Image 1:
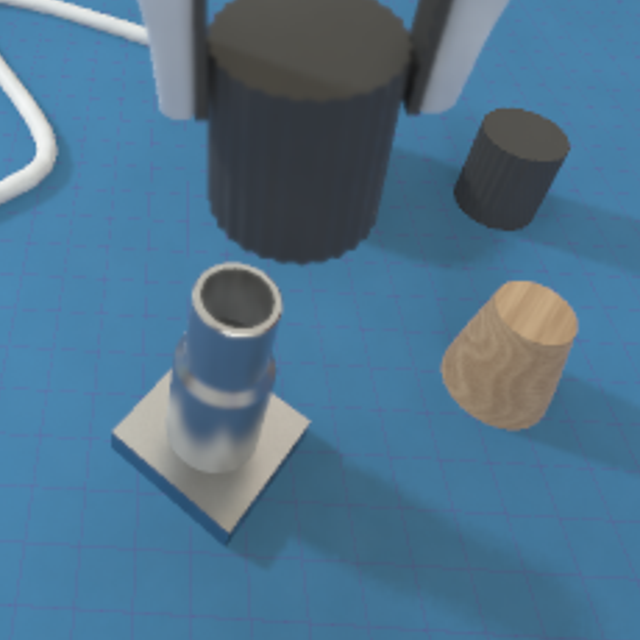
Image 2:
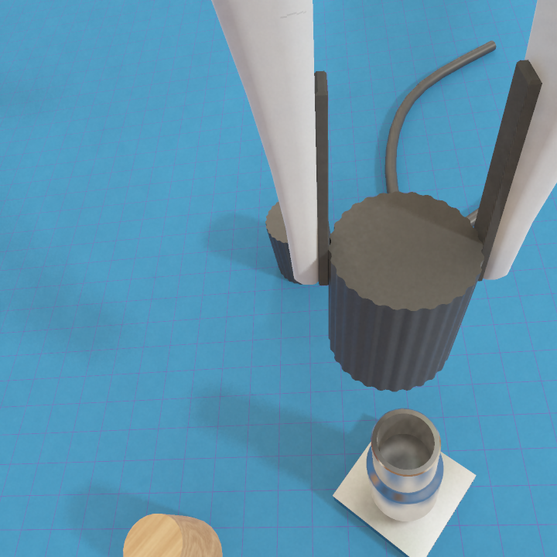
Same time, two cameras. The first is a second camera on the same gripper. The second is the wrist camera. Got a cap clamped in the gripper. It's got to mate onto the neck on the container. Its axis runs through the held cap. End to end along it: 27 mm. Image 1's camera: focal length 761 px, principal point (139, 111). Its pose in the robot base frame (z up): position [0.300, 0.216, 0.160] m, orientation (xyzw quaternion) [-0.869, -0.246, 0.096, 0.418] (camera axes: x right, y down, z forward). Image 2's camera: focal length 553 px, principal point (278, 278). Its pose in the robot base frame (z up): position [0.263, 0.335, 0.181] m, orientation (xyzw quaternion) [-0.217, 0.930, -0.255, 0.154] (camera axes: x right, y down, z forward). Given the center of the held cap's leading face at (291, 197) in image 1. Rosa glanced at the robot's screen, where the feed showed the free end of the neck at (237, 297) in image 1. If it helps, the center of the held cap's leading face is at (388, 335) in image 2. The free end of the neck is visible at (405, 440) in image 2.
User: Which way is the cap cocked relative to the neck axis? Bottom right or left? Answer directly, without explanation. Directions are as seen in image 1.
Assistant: Right
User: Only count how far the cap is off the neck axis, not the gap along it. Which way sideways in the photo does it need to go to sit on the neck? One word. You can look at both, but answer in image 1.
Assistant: left
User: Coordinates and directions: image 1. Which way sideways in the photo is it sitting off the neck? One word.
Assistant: right
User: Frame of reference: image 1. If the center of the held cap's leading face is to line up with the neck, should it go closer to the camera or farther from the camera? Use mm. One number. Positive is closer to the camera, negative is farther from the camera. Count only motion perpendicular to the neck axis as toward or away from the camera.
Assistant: -8.6
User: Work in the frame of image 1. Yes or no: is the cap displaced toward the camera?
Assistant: Yes
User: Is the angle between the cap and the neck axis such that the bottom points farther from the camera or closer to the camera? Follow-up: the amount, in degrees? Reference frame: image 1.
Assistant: 4° farther
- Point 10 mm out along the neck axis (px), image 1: (244, 260)
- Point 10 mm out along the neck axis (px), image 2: (406, 426)
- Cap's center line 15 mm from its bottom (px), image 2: (396, 291)
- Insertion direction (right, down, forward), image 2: [0.18, 0.54, 0.82]
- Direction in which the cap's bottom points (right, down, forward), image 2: [0.07, 0.58, 0.81]
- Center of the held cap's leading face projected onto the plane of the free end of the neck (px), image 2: (390, 401)
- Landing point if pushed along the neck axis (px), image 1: (256, 345)
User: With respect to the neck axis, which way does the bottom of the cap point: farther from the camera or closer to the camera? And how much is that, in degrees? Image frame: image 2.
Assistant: 3° closer
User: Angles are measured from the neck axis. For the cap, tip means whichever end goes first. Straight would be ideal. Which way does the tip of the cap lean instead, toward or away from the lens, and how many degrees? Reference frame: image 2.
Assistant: Toward the lens, 3°
